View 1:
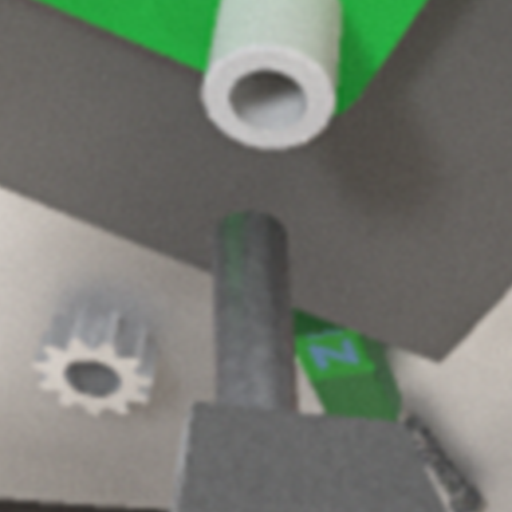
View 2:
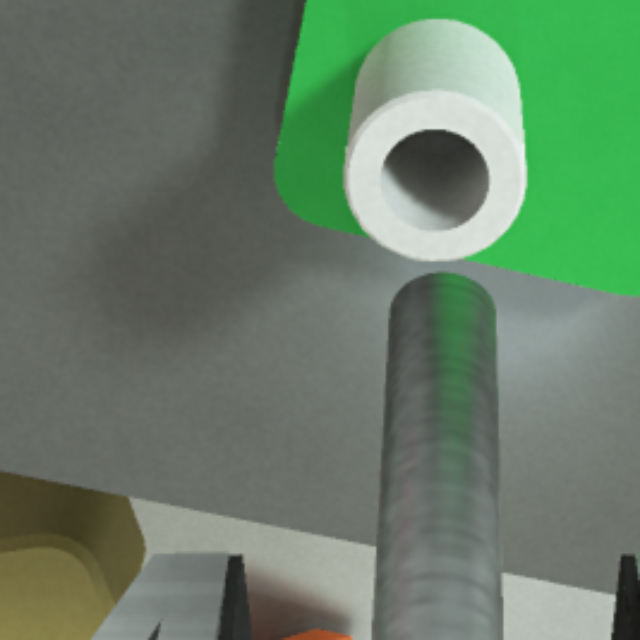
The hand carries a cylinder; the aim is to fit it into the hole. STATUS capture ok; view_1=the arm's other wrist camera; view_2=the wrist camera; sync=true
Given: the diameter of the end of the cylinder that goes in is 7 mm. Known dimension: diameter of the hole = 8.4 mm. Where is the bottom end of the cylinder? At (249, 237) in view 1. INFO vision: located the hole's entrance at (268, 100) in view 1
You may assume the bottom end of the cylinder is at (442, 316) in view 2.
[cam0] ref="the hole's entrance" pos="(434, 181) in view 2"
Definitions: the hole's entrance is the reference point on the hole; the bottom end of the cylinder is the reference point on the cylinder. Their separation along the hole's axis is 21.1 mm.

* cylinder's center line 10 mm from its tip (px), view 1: (253, 319)
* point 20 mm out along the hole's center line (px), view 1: (248, 234)
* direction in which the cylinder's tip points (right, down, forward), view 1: [0.01, -0.64, 0.77]
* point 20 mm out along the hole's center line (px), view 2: (431, 307)
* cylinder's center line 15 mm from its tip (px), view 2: (440, 471)
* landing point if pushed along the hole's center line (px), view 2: (445, 181)
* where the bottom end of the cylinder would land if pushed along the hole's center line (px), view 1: (269, 95)
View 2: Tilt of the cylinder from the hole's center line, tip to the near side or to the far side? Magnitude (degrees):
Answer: 8° to the near side
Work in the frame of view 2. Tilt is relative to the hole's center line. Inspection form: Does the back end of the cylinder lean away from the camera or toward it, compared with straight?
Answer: The back end leans 8° away from the camera.
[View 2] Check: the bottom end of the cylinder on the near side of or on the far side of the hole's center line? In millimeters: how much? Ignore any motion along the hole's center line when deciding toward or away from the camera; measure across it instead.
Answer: 0.0 mm
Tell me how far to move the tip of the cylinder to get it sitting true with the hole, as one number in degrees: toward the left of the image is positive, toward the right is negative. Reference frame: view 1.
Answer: -8°
